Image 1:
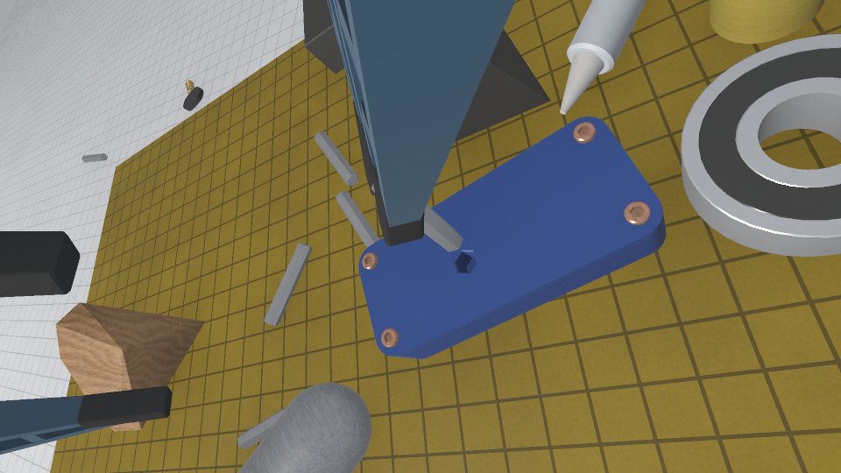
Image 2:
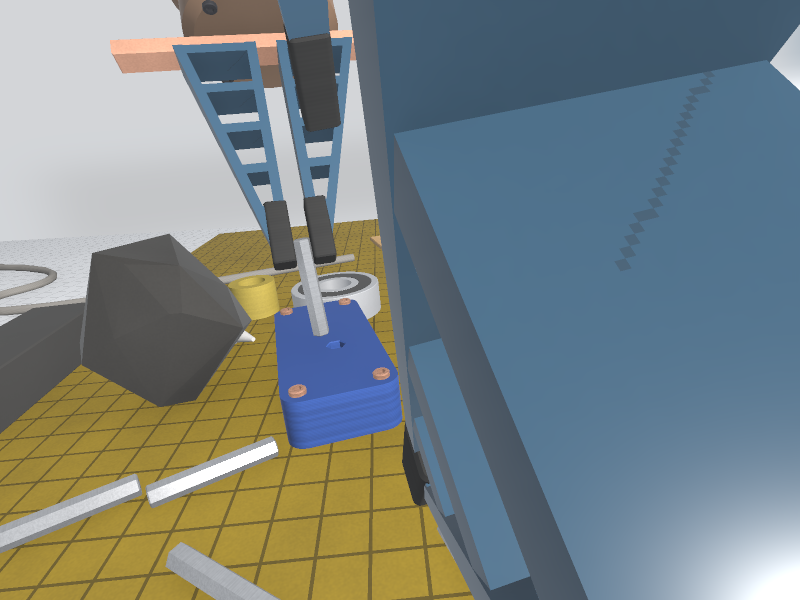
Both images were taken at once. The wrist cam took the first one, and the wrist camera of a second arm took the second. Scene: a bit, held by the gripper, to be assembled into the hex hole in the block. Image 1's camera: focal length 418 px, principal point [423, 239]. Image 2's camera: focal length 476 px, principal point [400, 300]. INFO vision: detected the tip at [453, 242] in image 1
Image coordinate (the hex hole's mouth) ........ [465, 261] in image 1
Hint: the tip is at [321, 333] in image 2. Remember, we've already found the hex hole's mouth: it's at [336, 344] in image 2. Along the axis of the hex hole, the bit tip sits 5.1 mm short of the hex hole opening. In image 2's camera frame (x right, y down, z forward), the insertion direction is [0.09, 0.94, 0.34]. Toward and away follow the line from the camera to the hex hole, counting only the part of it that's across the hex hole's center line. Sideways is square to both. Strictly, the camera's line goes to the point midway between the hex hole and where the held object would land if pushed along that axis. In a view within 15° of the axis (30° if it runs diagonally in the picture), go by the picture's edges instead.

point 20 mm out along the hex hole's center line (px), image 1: [429, 241]
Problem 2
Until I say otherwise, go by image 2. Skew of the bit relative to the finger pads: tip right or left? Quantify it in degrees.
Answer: 3.2° right
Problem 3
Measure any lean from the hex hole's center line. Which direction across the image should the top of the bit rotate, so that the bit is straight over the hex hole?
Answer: Right
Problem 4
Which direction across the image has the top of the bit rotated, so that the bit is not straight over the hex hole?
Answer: Left
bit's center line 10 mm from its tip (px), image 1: [437, 228]
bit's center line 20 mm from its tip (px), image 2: [310, 281]
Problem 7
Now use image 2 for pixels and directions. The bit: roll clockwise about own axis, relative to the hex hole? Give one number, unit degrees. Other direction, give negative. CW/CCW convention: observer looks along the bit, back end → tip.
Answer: -17.1
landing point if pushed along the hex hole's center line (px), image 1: [461, 247]
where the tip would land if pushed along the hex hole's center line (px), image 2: [323, 346]
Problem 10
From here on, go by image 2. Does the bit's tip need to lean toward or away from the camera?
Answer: It needs to lean away from the camera.
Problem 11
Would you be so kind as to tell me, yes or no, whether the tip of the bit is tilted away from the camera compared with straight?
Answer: No
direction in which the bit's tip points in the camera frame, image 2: [0.15, 0.94, 0.29]
